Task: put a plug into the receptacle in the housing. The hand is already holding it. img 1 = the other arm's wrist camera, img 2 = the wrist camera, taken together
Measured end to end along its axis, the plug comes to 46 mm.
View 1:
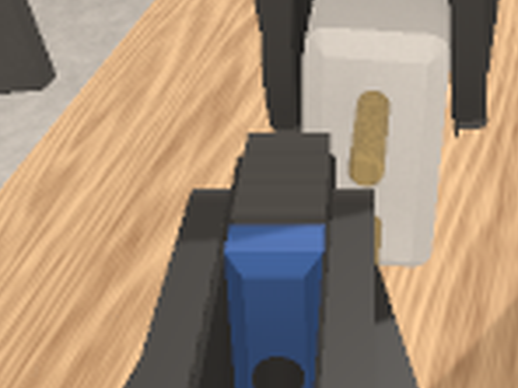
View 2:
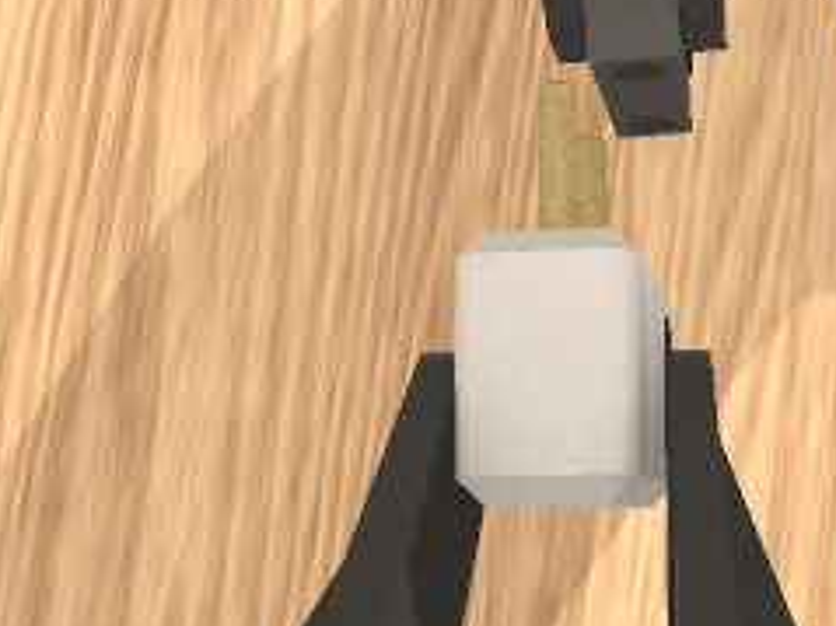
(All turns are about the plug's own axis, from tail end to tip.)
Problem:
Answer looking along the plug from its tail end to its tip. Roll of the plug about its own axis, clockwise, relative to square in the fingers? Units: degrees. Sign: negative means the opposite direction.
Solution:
-7
